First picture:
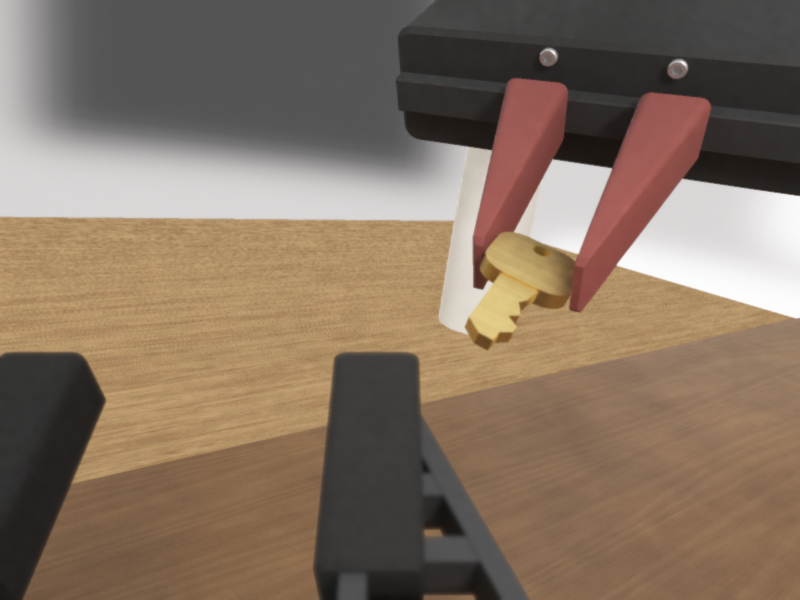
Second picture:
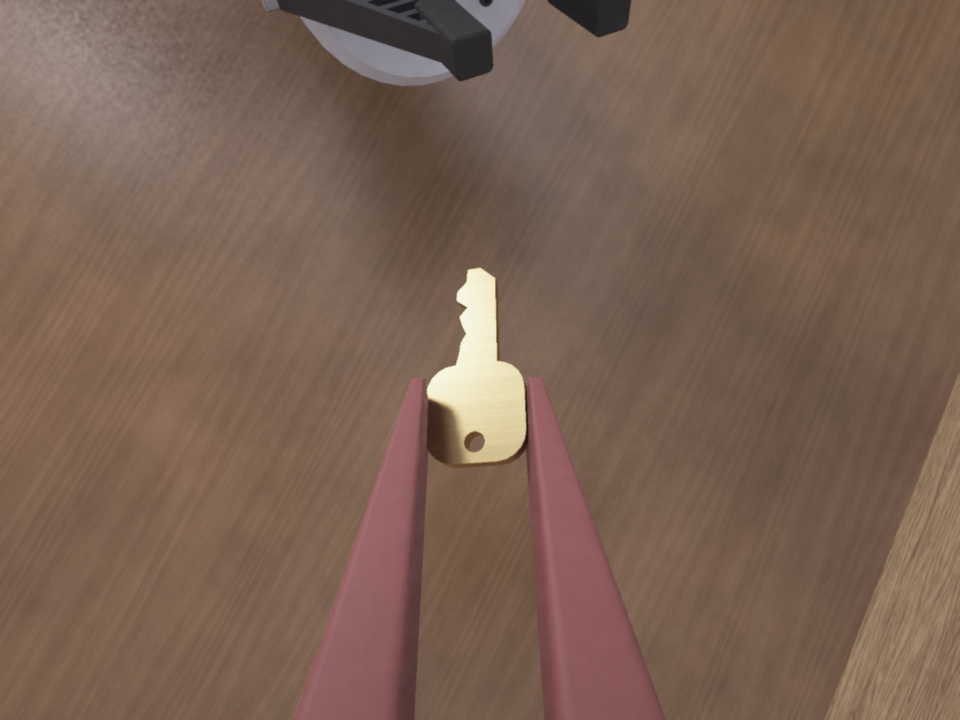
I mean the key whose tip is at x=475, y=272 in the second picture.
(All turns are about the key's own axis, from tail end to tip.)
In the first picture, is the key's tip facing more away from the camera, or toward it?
toward

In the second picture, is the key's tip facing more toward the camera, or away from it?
away

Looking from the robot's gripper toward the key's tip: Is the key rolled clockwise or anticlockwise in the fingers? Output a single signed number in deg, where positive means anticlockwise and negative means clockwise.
15.5
